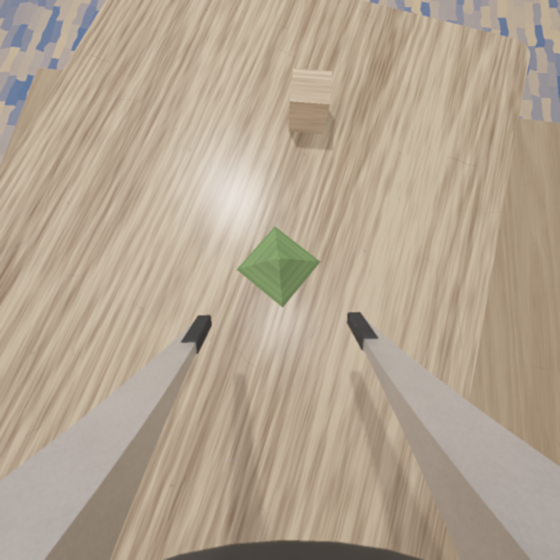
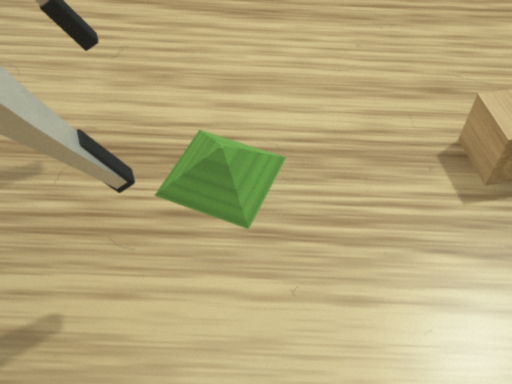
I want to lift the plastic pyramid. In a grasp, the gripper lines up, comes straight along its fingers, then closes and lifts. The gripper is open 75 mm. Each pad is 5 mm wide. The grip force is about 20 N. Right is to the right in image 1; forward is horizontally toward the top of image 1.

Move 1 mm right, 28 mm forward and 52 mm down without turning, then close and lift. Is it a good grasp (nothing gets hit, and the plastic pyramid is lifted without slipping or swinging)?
No.
